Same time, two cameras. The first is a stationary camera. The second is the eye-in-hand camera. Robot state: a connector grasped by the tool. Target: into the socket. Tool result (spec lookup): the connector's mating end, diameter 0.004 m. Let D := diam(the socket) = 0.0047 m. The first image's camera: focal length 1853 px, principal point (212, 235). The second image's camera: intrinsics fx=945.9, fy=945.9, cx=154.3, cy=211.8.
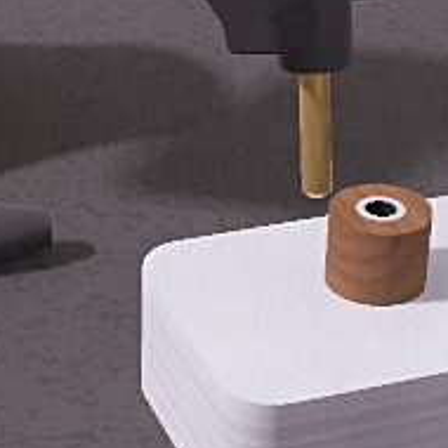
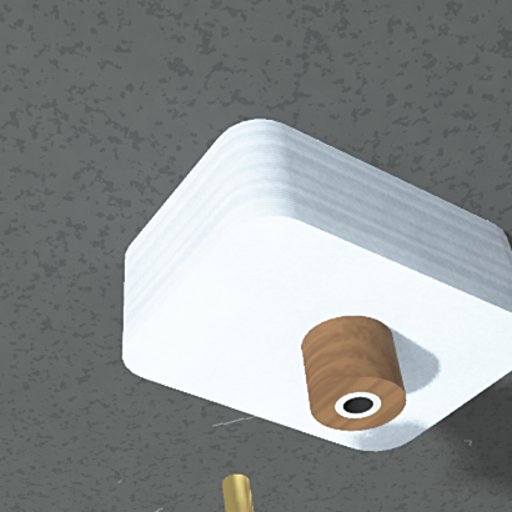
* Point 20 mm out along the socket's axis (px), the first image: (391, 80)
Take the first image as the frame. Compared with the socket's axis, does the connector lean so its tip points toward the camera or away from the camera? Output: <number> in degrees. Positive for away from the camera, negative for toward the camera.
-6
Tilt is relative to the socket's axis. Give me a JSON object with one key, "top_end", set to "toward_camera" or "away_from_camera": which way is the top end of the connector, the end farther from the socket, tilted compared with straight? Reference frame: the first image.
{"top_end": "away_from_camera"}
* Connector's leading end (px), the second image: (235, 479)
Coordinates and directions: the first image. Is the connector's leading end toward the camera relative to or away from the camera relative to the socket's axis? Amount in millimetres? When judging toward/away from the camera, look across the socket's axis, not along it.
17 mm toward
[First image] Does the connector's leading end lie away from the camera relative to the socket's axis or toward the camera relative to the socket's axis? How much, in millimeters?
17 mm toward
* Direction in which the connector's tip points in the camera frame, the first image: [0.05, 0.91, 0.40]
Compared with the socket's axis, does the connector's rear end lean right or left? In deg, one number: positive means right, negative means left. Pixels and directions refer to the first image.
-5
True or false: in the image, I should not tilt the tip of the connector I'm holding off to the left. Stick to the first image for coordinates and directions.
False
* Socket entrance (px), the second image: (358, 405)
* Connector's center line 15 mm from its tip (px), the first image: (314, 84)
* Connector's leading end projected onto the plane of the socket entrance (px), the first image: (312, 267)
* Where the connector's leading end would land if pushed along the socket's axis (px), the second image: (230, 413)
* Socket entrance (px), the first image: (380, 208)
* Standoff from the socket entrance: 11 mm
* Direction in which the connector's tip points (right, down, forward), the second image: [-0.05, -0.61, 0.79]
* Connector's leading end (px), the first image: (317, 193)
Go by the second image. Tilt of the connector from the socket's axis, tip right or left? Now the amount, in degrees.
4 degrees left
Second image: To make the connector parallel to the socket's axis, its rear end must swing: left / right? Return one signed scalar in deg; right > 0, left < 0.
-4
